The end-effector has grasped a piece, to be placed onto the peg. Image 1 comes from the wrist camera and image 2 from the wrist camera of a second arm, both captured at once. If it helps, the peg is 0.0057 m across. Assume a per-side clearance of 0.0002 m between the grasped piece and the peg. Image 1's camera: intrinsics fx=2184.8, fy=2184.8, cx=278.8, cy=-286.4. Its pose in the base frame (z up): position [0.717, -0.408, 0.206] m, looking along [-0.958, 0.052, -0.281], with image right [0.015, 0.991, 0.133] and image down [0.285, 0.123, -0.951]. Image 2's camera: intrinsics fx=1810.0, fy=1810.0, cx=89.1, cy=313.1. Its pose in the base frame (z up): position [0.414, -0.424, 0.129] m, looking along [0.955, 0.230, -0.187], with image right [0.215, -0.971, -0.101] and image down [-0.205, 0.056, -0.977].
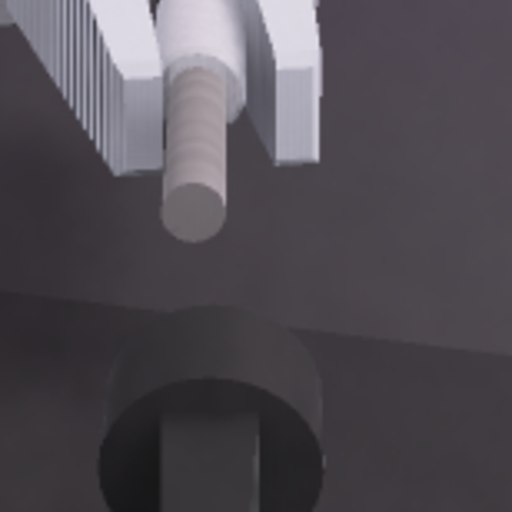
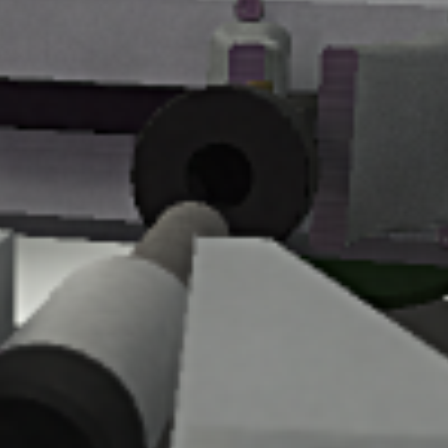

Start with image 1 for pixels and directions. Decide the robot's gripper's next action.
Swing the piece's tail end 6.6 deg toward the camera, pivoting on its leading end. Shift the piece 2.1 mm left and 0.6 mm toward the camera. Then slide it straight on.
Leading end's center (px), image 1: (214,392)
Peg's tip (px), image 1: (193,212)
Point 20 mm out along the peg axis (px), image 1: (189,328)
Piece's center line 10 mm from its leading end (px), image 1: (210,482)
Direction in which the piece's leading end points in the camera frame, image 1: [0.00, -0.35, 0.94]
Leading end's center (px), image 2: (218,176)
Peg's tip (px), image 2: (191,239)
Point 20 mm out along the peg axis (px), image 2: (228,188)
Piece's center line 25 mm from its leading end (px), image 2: (257,160)
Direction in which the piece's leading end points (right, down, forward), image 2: [-0.23, 0.14, -0.96]
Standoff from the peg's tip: 28.5 mm
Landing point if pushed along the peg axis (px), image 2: (164,246)
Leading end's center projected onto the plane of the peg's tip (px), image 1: (216,219)
